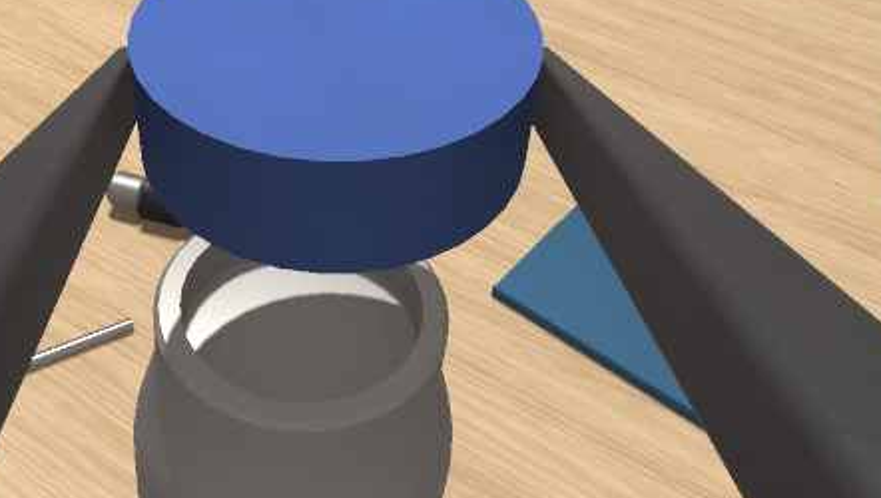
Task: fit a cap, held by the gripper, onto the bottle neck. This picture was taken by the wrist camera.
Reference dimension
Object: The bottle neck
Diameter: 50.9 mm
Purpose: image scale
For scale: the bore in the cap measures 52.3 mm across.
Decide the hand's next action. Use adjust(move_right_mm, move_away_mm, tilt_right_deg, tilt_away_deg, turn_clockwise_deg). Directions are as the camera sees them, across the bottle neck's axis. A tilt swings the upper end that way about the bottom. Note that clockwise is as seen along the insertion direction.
adjust(-2.9, 1.8, 3, 0, 0)

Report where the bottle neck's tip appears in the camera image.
(301,300)

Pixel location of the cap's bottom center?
(332,134)

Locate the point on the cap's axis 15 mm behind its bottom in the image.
(334,50)

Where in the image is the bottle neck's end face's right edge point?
(443,311)

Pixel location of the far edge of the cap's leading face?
(339,29)

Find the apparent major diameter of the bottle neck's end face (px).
284 px

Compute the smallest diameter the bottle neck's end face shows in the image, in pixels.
218 px

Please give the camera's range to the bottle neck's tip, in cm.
17.9 cm

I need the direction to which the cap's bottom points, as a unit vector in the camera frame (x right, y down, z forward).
[0.00, 0.79, 0.61]

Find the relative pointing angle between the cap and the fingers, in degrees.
72°

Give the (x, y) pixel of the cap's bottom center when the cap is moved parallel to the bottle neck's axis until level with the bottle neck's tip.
(318,309)

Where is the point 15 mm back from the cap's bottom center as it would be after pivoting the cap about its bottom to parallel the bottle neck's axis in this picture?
(339,50)
